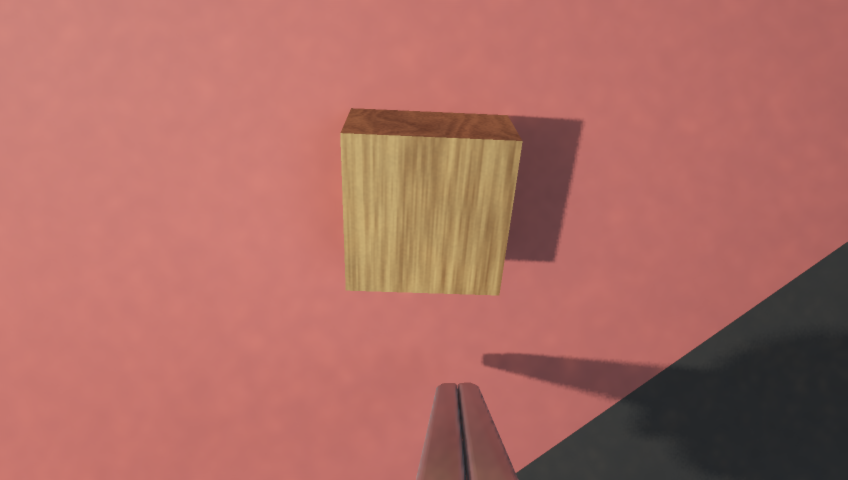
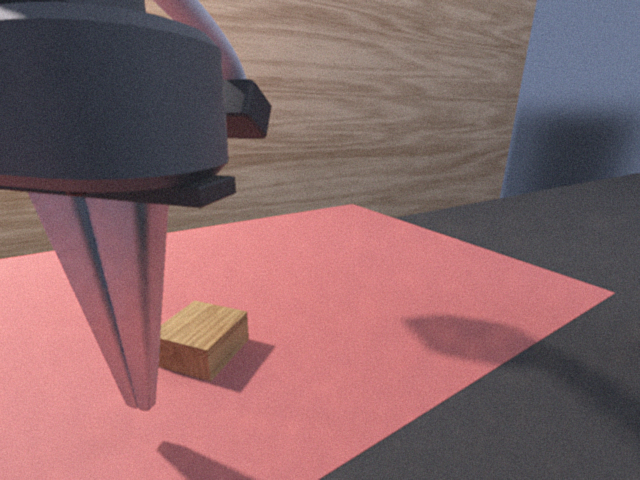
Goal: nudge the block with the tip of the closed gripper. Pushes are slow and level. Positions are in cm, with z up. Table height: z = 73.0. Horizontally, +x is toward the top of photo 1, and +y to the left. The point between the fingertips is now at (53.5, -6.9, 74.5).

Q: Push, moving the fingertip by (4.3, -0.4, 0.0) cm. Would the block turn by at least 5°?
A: Yes.
